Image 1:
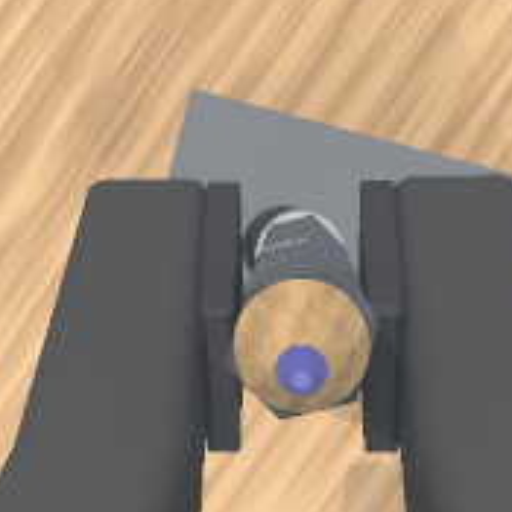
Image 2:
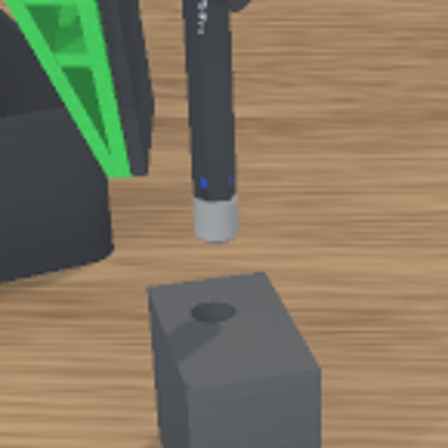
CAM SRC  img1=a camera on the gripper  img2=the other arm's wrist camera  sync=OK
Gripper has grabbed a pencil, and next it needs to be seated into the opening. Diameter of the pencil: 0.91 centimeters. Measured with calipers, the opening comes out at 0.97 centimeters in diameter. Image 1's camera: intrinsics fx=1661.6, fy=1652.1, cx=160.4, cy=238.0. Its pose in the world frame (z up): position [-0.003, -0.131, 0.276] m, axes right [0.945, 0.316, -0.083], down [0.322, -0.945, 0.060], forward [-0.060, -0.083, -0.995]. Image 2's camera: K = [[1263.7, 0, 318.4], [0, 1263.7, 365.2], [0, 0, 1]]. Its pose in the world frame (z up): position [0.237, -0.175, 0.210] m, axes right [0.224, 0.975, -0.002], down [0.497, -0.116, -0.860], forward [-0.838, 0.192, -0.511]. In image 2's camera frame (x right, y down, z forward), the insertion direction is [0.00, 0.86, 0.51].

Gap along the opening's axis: 18.1 mm
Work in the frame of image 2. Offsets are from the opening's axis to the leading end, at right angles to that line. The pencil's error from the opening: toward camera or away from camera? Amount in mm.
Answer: Toward camera, 1.3 mm.
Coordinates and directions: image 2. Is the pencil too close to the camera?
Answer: Yes.
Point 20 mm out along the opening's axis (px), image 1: (282, 260)
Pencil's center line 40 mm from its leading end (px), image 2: (208, 44)
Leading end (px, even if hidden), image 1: (300, 251)
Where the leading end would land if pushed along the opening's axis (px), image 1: (300, 240)
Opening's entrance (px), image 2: (213, 310)
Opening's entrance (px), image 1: (284, 248)
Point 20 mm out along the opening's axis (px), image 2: (208, 225)
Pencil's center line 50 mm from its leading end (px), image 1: (300, 295)
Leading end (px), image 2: (217, 236)
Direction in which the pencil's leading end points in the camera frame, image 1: [0.08, -0.06, 0.99]
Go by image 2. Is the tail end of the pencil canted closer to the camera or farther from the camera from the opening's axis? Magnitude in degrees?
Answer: 0°
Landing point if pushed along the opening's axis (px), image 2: (220, 313)
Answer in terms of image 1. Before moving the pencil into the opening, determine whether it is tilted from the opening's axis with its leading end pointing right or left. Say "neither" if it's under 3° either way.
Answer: neither
